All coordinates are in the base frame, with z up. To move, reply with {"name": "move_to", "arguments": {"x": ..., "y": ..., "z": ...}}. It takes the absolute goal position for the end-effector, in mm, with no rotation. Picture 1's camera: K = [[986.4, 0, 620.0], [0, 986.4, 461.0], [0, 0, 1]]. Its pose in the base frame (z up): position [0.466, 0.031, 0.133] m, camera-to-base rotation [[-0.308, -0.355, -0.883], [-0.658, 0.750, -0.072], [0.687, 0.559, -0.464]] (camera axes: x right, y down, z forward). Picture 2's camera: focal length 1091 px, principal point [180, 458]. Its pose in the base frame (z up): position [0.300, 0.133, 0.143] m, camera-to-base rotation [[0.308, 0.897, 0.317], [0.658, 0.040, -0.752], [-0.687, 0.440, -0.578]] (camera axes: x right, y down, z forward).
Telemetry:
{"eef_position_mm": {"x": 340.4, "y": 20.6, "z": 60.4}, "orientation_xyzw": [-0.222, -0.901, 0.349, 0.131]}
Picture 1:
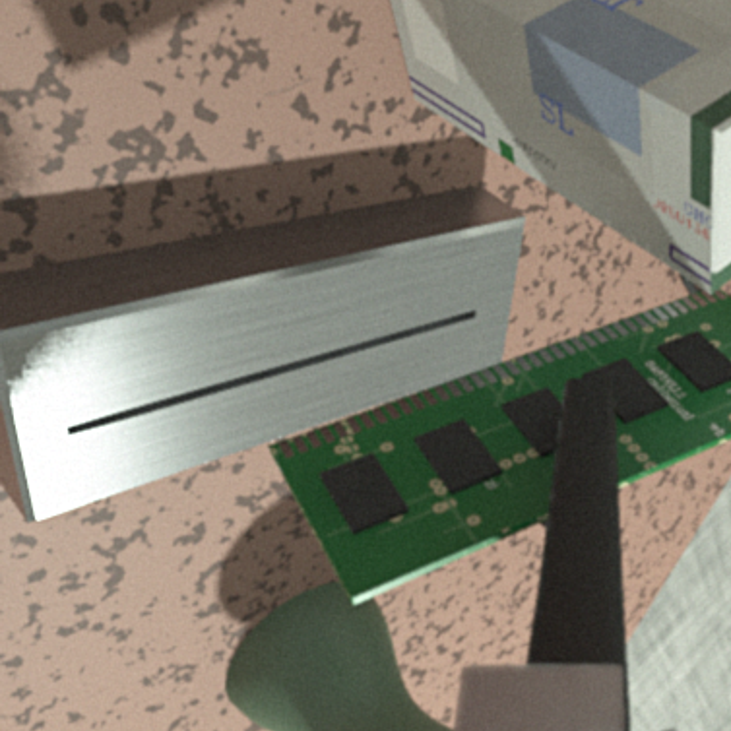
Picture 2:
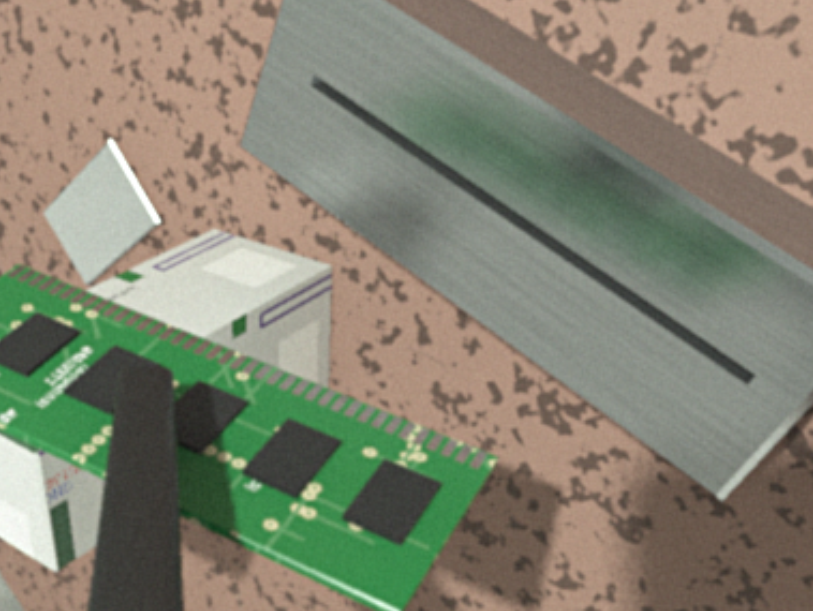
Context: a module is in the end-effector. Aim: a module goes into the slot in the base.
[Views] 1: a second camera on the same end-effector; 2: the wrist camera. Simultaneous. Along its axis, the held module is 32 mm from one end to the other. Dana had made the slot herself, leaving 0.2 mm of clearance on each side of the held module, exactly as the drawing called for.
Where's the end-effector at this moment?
{"x": 340.4, "y": 20.6, "z": 60.4}
